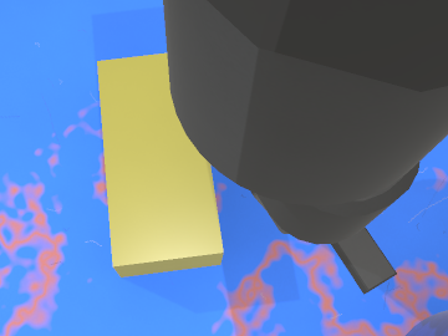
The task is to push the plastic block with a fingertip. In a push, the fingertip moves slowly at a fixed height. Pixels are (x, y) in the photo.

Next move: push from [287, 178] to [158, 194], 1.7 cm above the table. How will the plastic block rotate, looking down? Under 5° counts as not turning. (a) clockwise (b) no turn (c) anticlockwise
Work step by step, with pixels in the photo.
In the photo, it goes mostly left.
The center of mass is at [157, 161].
The push's line passes below the center of mass.
Pushing left, below the center of mass, turns it clockwise.
Answer: a
